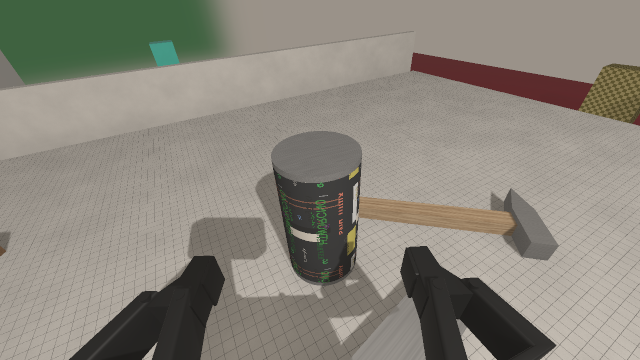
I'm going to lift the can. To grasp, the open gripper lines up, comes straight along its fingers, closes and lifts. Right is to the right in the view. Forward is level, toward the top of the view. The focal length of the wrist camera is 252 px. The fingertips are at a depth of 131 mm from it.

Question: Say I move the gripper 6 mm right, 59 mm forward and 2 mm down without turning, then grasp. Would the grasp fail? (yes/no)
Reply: yes
